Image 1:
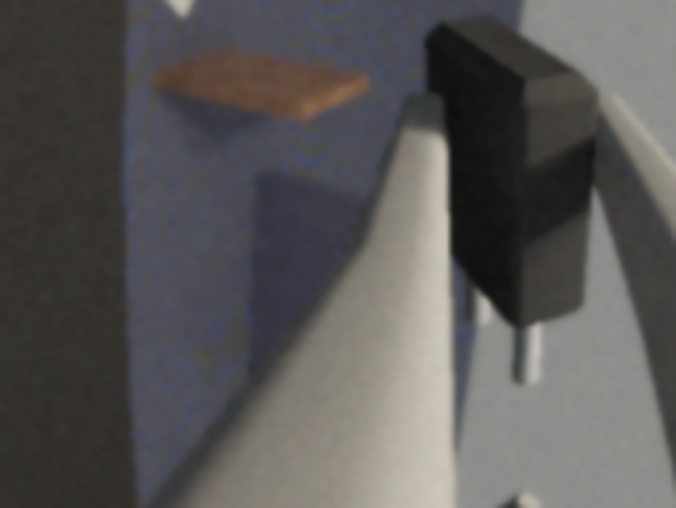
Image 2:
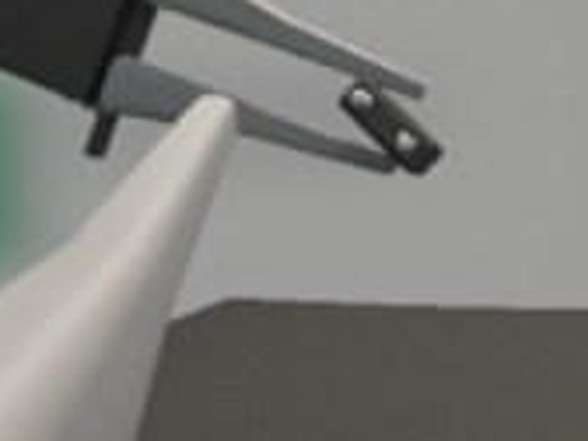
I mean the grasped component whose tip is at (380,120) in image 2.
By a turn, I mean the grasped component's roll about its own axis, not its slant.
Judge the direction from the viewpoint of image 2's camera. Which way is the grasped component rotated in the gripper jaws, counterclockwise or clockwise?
Clockwise
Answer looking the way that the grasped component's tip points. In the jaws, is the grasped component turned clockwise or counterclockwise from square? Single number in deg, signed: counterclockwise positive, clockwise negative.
23.3
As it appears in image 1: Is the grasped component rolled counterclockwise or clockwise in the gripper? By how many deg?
Counterclockwise, 23.3°
